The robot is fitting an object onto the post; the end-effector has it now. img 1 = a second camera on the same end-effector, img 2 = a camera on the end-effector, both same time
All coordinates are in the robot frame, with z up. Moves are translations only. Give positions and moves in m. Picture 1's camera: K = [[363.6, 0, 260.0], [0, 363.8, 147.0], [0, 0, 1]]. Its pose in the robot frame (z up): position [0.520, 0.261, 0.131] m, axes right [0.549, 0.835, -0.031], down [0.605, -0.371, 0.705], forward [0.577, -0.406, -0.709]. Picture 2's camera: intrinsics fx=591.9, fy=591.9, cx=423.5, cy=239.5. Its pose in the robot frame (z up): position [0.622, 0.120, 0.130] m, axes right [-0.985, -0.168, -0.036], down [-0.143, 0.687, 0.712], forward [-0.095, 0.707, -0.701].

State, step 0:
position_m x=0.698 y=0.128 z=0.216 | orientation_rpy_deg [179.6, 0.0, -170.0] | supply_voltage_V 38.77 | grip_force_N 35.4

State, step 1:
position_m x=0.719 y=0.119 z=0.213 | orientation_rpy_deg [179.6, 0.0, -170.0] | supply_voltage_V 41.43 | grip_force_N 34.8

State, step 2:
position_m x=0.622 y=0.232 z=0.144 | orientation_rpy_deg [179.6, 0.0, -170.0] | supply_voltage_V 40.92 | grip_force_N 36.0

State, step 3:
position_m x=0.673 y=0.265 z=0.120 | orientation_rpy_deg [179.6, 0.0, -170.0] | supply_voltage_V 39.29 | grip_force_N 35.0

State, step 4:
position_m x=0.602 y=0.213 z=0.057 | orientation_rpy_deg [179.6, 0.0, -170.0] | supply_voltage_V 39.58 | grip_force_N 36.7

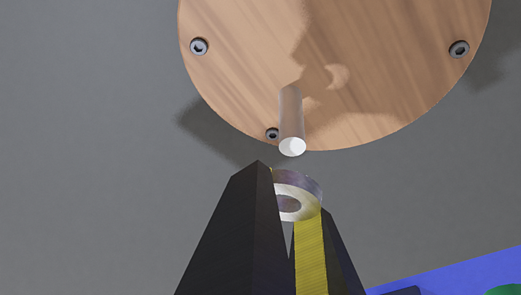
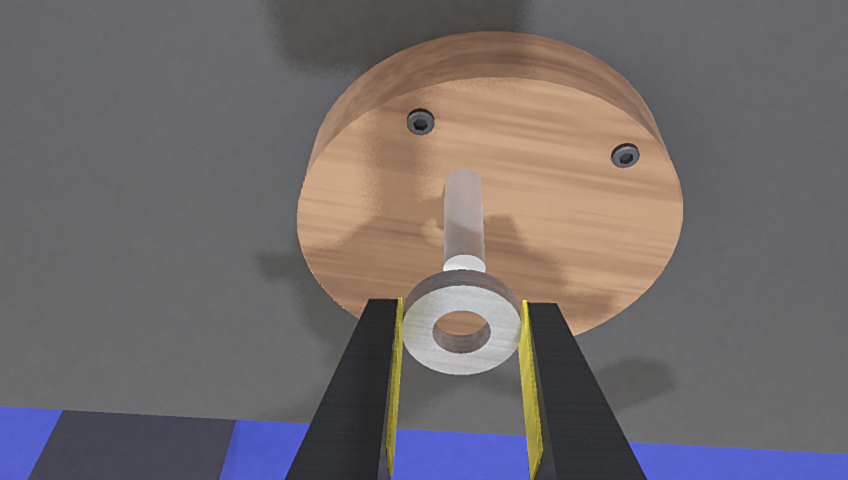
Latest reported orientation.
[179.6, 0.0, -170.0]

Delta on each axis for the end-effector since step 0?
x=-0.096 y=0.085 z=-0.159

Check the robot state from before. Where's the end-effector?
x=0.602 y=0.213 z=0.057
